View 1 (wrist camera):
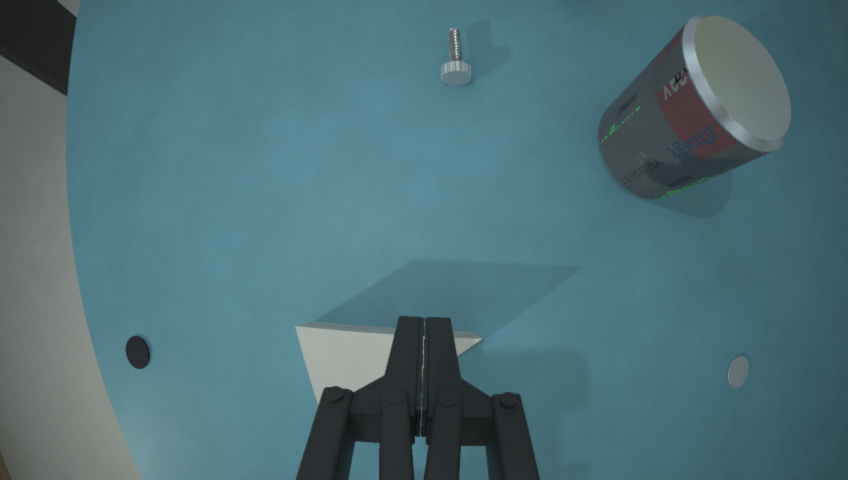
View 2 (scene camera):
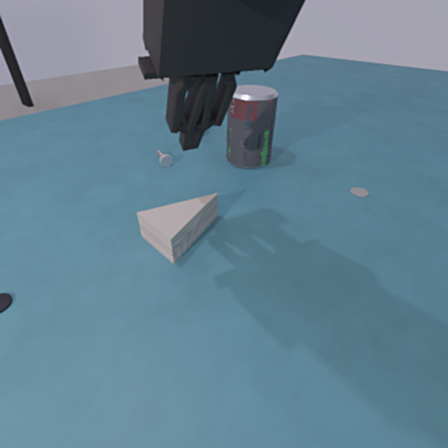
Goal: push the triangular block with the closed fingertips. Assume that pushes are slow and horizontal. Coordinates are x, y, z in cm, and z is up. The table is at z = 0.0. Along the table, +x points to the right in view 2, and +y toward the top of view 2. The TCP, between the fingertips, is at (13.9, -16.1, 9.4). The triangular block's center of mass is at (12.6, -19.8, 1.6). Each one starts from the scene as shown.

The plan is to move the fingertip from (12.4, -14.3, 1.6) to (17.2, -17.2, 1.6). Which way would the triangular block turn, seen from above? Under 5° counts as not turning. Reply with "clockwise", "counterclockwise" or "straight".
clockwise

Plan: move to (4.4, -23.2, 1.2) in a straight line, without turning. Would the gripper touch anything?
No.

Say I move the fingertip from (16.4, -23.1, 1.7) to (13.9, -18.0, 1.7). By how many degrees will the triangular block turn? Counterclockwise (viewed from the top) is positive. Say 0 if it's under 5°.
23

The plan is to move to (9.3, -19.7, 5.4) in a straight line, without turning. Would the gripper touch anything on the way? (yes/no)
no

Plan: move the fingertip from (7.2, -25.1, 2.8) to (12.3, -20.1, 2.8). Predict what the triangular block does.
It slides along with almost no turn.

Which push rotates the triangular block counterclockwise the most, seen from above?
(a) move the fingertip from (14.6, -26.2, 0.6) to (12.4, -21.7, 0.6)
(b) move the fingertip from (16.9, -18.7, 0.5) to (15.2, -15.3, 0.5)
(b)
